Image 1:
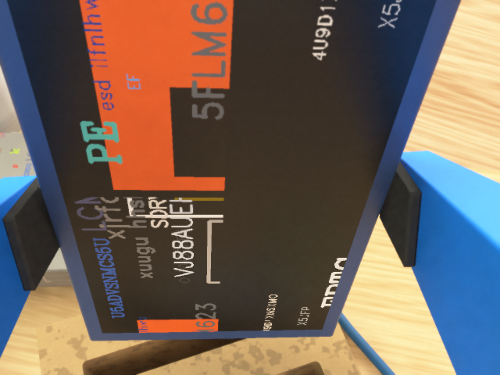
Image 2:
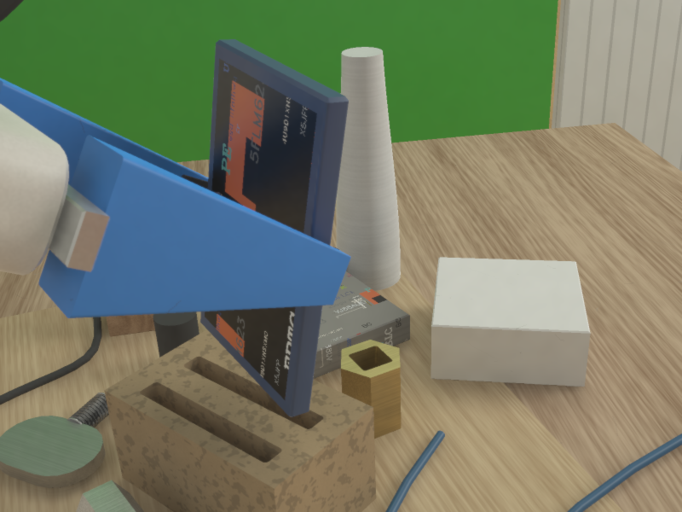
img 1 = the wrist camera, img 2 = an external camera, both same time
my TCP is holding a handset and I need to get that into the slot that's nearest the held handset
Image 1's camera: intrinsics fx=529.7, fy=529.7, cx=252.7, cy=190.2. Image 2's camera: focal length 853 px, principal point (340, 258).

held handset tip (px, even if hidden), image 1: (213, 327)
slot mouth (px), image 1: (194, 340)
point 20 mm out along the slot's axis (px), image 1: (187, 314)
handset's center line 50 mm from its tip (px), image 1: (218, 199)
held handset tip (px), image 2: (250, 365)
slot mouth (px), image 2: (249, 390)
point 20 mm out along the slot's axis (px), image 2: (244, 342)
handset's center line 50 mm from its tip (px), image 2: (262, 231)
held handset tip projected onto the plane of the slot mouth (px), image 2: (254, 400)
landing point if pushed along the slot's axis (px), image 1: (217, 345)
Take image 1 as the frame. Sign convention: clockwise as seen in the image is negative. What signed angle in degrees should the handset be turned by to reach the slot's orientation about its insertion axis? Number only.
16
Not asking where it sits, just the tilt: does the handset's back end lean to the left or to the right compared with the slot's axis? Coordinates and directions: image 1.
right
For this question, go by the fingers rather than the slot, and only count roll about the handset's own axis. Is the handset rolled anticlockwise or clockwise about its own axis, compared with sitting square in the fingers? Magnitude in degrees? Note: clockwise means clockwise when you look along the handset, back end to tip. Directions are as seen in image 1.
anticlockwise, 1°
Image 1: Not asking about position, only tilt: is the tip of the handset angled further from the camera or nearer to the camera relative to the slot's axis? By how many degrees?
nearer, 7°
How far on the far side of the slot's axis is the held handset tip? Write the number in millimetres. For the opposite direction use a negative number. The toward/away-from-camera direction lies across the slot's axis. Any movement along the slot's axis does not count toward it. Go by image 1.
-3.1
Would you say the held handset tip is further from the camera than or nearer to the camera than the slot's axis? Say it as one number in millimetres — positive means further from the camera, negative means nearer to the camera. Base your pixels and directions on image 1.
-3.1
